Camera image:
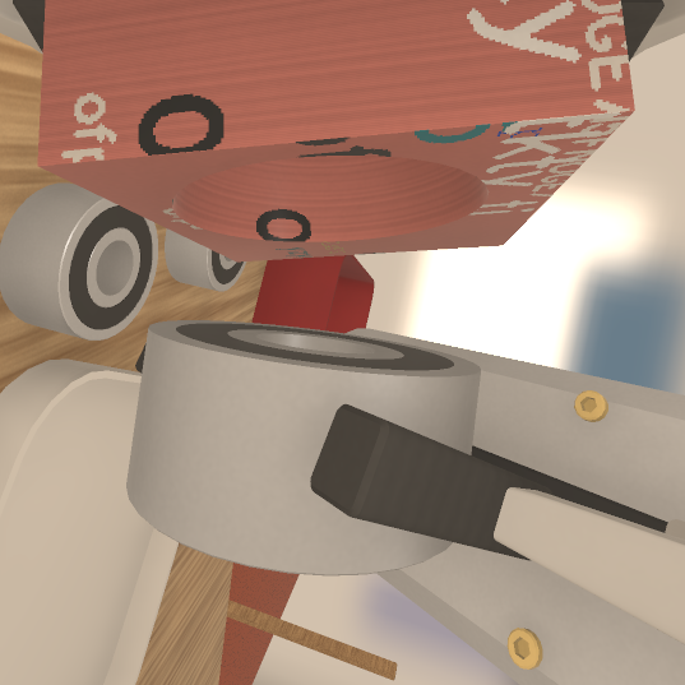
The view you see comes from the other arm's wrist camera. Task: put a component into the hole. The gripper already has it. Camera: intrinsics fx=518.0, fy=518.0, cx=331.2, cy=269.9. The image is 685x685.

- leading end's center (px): (316, 342)
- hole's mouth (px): (330, 211)
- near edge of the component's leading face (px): (308, 366)
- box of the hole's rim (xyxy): [172, 155, 488, 241]
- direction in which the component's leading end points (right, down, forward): [0.13, -0.99, 0.03]
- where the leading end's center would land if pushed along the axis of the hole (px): (311, 208)
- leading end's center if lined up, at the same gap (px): (335, 342)
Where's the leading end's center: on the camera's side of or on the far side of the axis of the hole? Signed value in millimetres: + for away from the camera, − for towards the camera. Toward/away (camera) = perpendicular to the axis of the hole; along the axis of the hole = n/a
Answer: -1.7
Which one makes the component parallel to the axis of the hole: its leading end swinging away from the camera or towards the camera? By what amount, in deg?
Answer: away, 6.5°
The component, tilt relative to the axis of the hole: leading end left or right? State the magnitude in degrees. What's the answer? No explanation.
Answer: right, 9.4°
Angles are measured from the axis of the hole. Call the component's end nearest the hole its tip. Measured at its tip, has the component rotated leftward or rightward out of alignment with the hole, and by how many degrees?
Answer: Rightward, 9.4°
